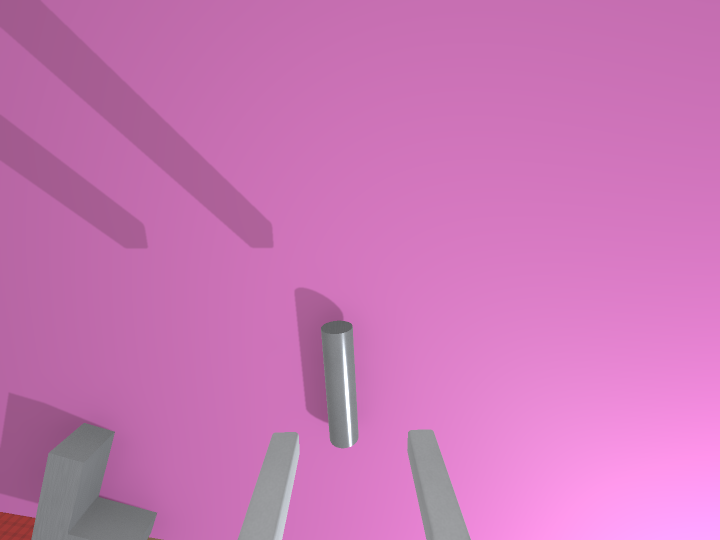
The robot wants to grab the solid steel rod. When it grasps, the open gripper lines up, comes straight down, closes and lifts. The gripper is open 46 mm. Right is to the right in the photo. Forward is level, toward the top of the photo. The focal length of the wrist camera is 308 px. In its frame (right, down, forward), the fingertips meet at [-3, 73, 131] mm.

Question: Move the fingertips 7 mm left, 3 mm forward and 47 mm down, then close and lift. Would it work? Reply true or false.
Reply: false

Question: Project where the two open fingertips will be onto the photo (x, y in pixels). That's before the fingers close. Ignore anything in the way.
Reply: [300, 374] and [381, 373]

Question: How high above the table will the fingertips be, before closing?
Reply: 17 mm
